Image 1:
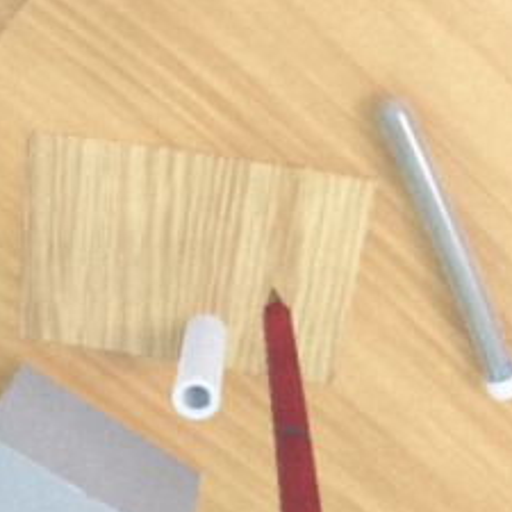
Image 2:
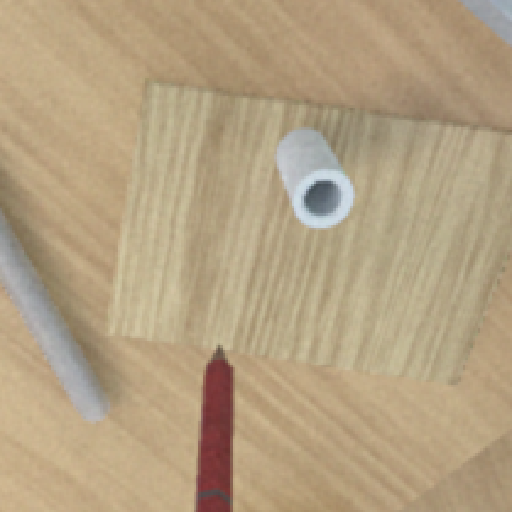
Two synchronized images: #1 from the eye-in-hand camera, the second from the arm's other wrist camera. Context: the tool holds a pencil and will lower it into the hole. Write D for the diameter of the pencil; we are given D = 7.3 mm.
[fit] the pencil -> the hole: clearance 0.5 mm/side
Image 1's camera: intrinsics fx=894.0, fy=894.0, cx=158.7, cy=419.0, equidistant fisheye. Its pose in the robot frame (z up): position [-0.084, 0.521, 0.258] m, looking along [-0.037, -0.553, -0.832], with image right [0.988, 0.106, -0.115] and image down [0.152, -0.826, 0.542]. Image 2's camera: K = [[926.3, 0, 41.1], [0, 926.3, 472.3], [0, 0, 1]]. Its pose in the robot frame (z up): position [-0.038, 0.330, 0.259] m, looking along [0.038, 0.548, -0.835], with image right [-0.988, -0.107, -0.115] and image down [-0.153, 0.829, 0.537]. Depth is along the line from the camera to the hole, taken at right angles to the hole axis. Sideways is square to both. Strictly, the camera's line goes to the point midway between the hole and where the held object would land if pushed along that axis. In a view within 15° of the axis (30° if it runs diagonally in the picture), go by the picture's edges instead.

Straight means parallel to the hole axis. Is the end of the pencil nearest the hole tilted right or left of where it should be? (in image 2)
right

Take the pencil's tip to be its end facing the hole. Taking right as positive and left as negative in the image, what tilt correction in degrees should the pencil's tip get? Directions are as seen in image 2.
-3°

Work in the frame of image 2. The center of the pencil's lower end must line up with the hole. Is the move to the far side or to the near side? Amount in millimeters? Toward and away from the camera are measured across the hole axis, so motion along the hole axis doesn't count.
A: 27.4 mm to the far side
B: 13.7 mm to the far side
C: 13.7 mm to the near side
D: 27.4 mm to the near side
D

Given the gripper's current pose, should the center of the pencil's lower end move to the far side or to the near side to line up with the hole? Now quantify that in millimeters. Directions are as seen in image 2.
27.4 mm to the near side

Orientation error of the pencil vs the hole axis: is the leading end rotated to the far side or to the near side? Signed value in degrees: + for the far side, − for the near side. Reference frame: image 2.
1

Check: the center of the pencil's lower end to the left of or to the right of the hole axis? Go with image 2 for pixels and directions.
left

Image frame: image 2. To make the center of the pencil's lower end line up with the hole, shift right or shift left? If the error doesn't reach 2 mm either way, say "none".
right
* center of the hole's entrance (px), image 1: [196, 399]
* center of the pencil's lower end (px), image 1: [272, 288]
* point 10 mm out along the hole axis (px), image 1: [193, 418]
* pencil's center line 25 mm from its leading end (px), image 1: [278, 332]
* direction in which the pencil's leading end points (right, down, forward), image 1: [0.05, -0.55, 0.84]
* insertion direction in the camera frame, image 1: [0.12, -0.54, 0.83]
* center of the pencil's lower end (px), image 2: [219, 346]
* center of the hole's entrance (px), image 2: [323, 199]
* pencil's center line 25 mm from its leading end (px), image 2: [217, 392]
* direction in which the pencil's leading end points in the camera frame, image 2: [0.18, -0.53, 0.83]
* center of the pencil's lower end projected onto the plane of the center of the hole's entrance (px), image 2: [219, 342]
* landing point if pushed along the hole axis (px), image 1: [272, 285]

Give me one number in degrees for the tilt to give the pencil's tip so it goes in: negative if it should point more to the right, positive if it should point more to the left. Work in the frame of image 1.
-3°

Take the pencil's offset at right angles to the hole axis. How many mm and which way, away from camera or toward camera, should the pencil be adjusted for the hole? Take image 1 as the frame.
37.2 mm away from the camera.

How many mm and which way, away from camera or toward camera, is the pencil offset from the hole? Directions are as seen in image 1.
37.2 mm toward the camera.

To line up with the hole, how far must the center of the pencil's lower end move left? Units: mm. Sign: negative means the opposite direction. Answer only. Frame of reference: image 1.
18.0

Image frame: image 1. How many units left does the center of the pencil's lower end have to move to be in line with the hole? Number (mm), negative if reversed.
18.0
